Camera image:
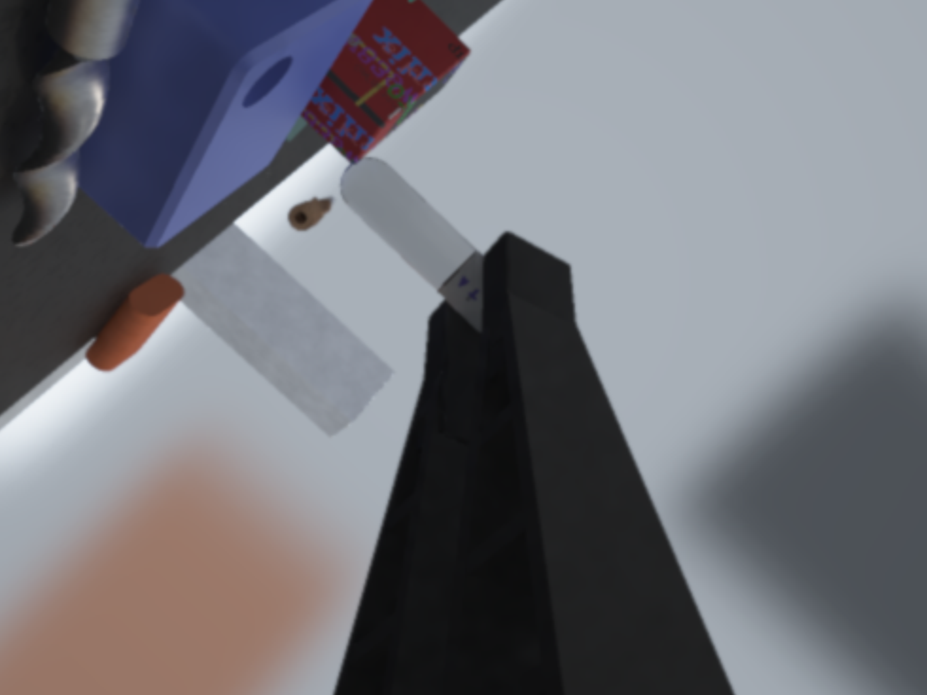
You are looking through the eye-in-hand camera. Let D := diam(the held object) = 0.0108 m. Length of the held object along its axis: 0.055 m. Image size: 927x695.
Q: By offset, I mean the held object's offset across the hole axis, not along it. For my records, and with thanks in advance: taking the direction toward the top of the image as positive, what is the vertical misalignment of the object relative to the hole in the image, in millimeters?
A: -0.9 mm
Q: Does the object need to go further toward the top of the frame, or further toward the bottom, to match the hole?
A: Further toward the top
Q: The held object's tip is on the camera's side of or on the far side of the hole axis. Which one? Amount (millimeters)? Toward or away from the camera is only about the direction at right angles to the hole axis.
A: Far side, 1.2 mm
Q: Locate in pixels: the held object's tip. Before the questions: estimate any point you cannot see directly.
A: [348, 166]
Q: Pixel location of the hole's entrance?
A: [267, 82]
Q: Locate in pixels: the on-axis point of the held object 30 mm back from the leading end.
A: [465, 278]
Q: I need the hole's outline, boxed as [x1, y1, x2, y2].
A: [242, 56, 292, 107]
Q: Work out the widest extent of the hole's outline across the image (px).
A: 70 px
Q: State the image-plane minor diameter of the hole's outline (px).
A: 18 px
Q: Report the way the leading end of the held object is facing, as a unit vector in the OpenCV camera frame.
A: [-0.72, -0.69, -0.11]
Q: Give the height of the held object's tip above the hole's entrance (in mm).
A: 20.6 mm
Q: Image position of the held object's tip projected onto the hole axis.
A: [351, 162]
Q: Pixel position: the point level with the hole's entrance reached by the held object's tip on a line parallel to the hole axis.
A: [265, 86]
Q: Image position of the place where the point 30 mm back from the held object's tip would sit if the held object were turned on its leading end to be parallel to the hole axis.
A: [465, 278]
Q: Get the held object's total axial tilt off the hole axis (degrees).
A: 0°
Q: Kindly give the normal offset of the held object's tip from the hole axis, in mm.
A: 1.5 mm
